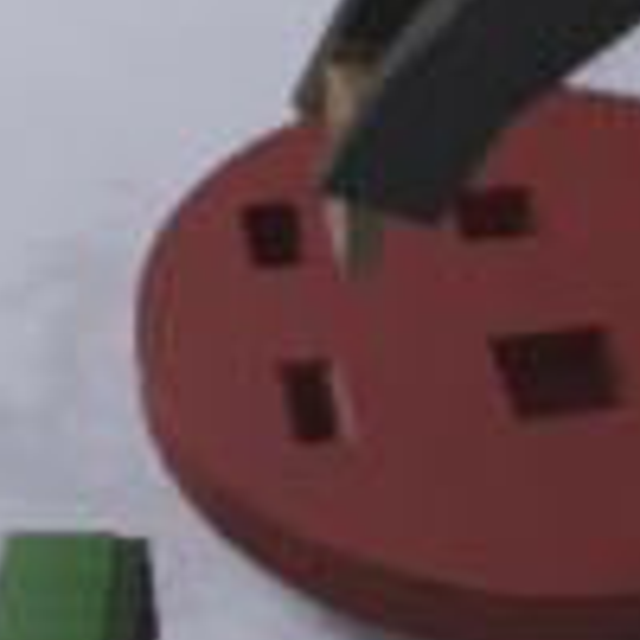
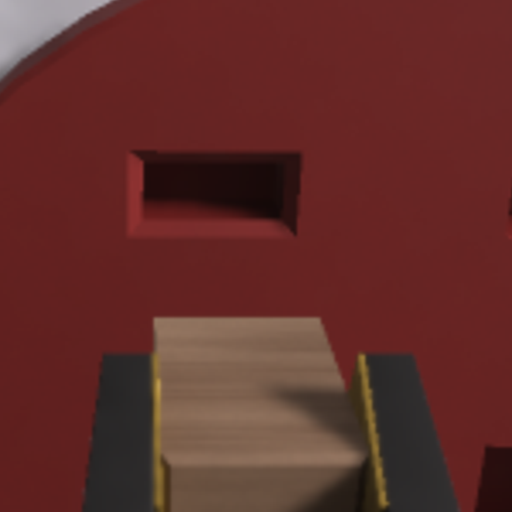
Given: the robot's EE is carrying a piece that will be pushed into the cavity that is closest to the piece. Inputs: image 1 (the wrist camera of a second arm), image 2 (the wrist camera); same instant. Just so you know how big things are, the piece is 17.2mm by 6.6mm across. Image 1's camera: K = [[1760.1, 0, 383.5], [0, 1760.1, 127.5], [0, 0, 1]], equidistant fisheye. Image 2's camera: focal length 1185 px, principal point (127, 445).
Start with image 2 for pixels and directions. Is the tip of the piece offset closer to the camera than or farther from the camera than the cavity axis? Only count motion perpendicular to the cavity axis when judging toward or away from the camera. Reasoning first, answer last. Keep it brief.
Image 2: tip at (234, 343), cavity at (214, 195)
Image 1: tip at (353, 246), cavity at (315, 400)
Let g be the gap along the axis, d the offset away from image 2's camera, and s the offset to the right in image 2
s ≈ -1.2 mm
In image 2 it looks 15.6 mm out along the axis: 0.29 g + 0.96 d + 0.01 s = 15.6
In image 1 it looks 25.4 mm out along the axis: 0.74 g + 0.27 d + 0.62 s = 25.4
Solving: g = 33.0 mm, d = 6.3 mm
Answer: Farther
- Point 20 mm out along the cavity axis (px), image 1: (316, 313)
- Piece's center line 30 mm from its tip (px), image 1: (356, 92)
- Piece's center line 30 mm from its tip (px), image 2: (262, 487)
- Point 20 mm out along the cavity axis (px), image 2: (225, 246)
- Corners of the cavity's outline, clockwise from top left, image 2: (142, 165), (287, 165), (283, 224), (142, 223)
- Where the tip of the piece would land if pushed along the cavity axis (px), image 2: (214, 242)
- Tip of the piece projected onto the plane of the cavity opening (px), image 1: (350, 395)
